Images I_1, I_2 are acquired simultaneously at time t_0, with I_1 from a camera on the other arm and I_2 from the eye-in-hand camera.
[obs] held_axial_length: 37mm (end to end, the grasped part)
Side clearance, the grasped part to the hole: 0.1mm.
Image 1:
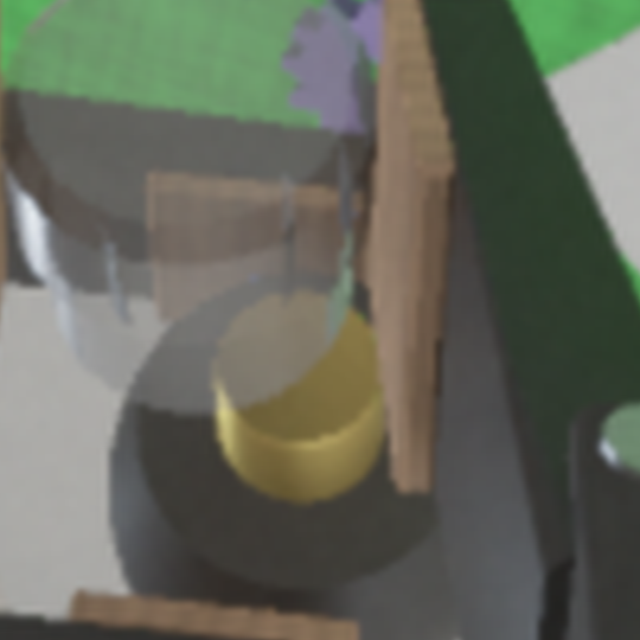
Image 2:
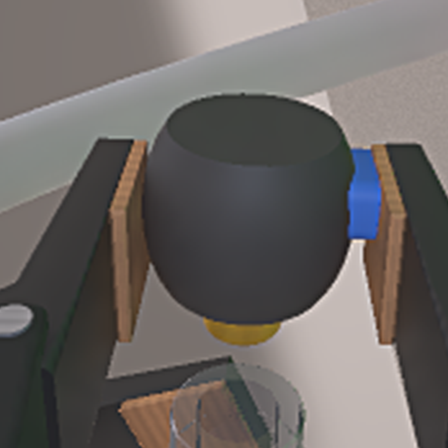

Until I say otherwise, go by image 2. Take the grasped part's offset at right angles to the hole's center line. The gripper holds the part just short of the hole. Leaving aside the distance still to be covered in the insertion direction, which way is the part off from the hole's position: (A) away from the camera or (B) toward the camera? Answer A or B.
A
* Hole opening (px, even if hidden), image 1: [201, 275]
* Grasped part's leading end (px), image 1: [299, 364]
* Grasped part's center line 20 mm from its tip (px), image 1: [304, 475]
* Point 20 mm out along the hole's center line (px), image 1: [211, 404]
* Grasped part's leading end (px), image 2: [242, 320]
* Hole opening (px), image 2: [238, 409]
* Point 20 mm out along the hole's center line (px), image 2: [241, 311]
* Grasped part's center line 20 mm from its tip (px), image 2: [248, 219]
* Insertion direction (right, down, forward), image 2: [-0.05, 0.94, 0.34]
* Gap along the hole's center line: 12.4 mm
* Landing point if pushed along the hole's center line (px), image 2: [240, 377]
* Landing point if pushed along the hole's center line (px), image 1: [298, 281]
